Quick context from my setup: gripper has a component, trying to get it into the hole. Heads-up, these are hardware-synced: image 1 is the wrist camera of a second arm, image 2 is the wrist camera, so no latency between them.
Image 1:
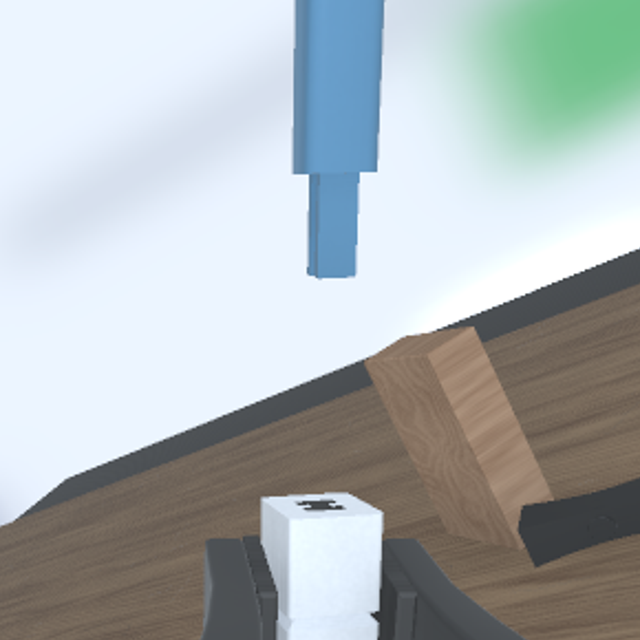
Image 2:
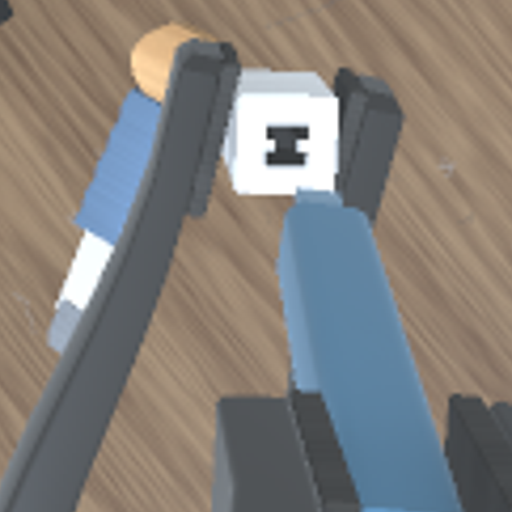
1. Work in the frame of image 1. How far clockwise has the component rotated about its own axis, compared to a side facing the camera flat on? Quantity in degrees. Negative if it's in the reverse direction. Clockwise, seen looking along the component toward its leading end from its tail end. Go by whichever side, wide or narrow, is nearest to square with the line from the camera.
-16

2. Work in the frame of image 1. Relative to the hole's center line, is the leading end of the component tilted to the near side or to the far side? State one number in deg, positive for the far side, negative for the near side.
6

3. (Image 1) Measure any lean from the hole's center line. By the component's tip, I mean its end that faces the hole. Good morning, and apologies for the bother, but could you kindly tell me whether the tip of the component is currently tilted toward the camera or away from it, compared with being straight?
Away

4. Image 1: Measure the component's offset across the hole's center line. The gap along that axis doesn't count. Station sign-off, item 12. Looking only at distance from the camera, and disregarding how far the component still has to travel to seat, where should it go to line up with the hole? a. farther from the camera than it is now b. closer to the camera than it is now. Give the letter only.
a

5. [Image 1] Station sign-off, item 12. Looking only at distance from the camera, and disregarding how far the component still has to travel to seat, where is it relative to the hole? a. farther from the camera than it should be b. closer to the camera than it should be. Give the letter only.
b

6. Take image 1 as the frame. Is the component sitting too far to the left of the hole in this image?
No

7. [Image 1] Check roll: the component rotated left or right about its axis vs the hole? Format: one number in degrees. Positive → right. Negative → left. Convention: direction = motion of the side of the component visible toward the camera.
-5

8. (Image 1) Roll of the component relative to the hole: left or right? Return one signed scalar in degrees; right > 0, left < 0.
-5
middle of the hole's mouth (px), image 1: (320, 505)
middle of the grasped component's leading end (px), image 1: (331, 276)
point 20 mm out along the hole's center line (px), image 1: (323, 354)
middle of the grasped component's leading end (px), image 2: (314, 209)
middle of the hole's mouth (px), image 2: (286, 145)
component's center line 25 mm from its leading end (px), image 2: (333, 289)
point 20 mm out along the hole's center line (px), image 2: (304, 177)
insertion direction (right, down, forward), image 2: [0.02, -0.24, 0.97]
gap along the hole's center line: 29.8 mm
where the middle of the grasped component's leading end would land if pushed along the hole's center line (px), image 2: (286, 158)
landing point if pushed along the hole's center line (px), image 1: (325, 508)
